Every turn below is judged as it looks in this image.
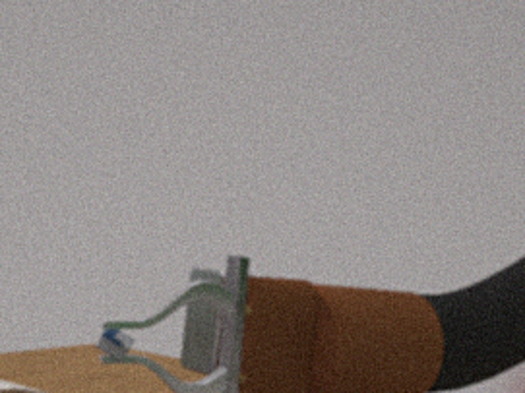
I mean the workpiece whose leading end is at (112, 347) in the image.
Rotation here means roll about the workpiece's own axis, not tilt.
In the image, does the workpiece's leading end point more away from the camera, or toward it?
toward
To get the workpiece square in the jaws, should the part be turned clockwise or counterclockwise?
counterclockwise
